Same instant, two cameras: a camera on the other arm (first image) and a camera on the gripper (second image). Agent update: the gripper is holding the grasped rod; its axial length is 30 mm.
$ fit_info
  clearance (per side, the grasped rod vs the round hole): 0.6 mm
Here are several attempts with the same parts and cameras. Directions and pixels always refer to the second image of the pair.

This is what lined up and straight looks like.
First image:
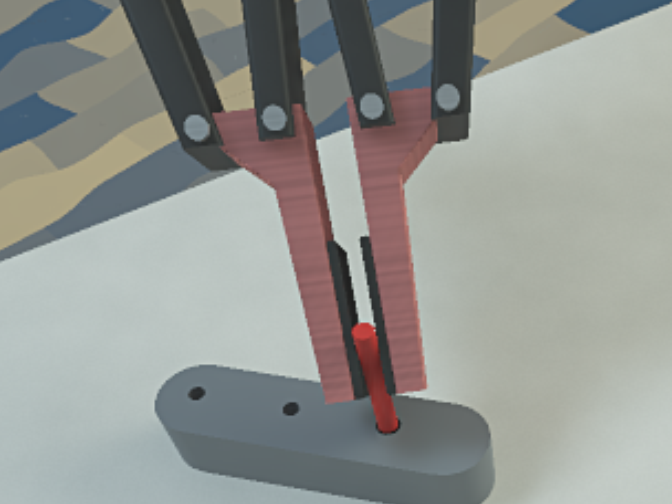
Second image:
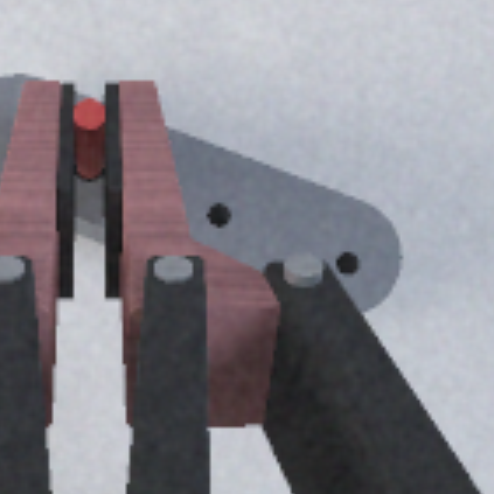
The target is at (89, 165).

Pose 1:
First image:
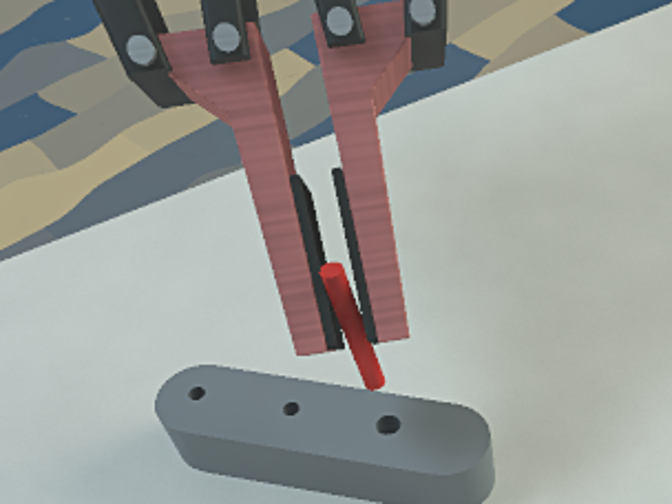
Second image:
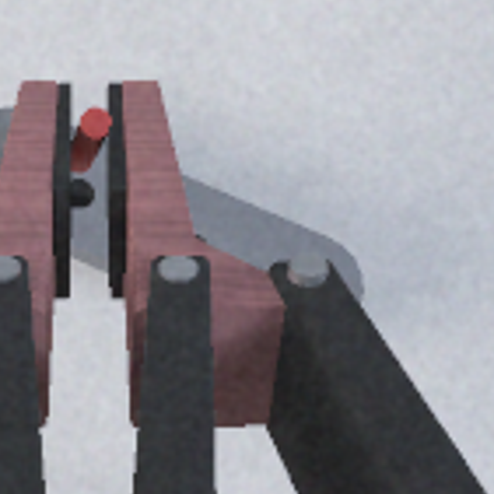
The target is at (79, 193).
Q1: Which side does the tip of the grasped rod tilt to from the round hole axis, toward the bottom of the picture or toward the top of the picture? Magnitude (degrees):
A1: up, 4°
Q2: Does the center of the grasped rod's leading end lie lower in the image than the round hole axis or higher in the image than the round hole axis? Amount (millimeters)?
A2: higher, 2.2 mm
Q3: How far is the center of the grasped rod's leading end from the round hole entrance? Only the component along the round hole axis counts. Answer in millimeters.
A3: 16.9 mm

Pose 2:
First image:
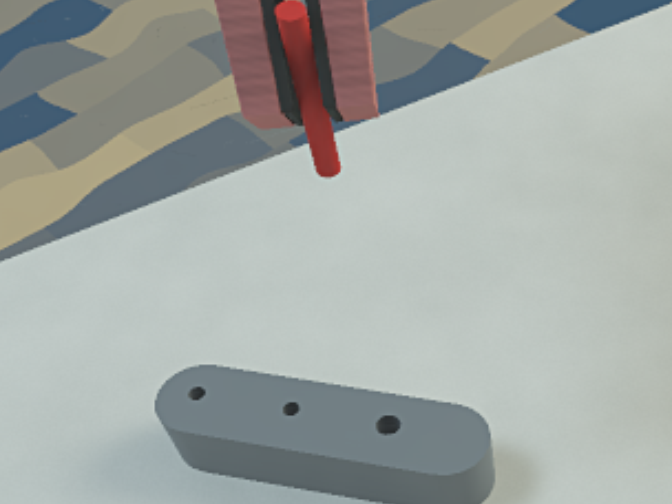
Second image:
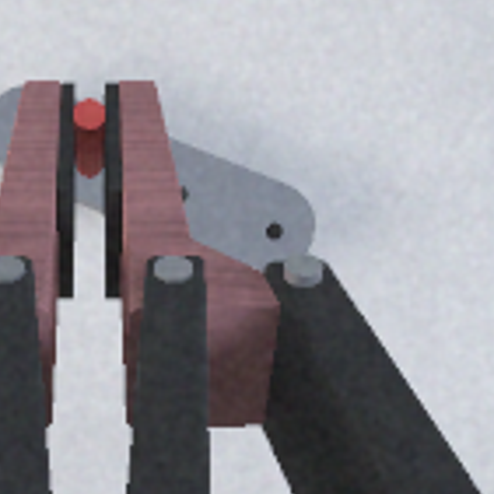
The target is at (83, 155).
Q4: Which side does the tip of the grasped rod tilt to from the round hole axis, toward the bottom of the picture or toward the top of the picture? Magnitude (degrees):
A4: down, 7°
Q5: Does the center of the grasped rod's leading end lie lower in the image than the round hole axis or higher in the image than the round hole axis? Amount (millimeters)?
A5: lower, 10.6 mm
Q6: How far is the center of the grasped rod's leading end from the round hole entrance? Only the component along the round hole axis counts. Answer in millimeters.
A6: 60.5 mm
